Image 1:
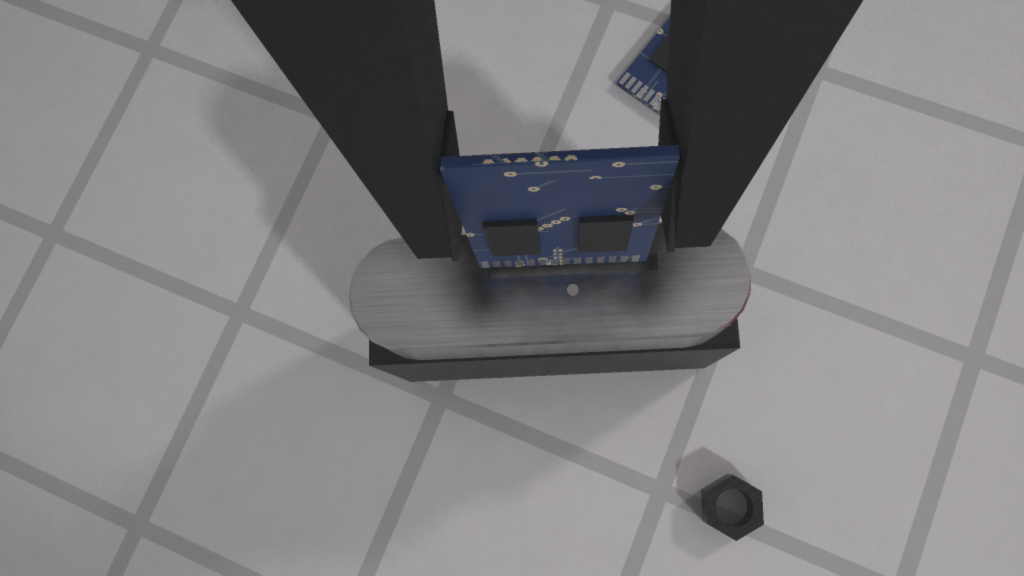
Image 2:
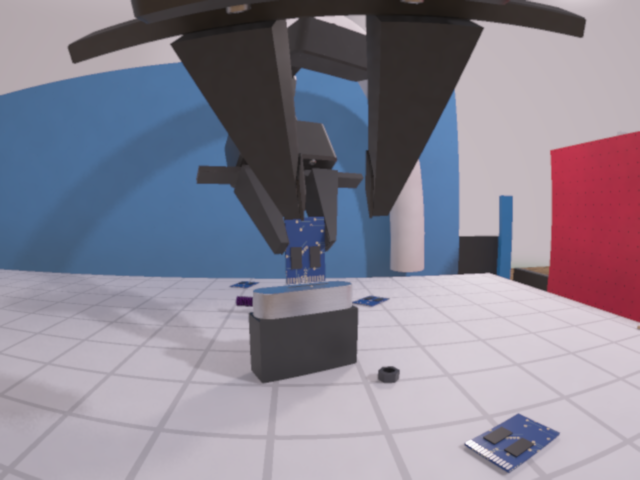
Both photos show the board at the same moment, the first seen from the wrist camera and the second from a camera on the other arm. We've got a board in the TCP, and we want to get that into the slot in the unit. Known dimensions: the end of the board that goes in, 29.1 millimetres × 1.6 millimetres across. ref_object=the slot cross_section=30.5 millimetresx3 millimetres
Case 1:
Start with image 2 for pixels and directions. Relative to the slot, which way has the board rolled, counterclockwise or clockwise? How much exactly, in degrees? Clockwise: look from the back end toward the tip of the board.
clockwise, 1°

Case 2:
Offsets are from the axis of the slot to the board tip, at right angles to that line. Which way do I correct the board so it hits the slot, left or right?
right

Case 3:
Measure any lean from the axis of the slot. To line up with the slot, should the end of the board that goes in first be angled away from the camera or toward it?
away

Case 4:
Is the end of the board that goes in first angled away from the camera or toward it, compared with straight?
toward

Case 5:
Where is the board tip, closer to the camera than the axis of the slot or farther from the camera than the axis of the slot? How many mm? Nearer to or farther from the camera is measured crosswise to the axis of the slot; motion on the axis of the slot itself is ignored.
0 mm

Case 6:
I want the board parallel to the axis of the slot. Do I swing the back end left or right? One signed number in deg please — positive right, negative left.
1
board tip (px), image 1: (562,260)
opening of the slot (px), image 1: (571,266)
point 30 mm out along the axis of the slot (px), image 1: (571,218)
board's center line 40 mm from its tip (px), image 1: (558,170)
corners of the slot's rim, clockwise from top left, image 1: (486,262), (656,253), (658,269), (486,279)
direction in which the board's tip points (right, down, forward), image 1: [0.07, 0.25, 0.96]
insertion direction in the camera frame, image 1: [0.07, 0.19, 0.98]
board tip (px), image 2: (306,282)
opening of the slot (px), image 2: (308,285)
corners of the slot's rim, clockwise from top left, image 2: (287,287), (327,283), (329,283), (289,287)
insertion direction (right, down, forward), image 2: [0.00, 1.00, 0.06]
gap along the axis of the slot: 2 mm
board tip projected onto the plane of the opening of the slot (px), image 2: (306,285)
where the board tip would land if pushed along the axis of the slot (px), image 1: (562,263)

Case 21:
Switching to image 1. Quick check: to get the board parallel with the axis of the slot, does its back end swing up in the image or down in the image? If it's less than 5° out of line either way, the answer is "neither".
neither

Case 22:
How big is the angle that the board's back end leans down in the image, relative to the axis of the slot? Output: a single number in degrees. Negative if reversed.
-3
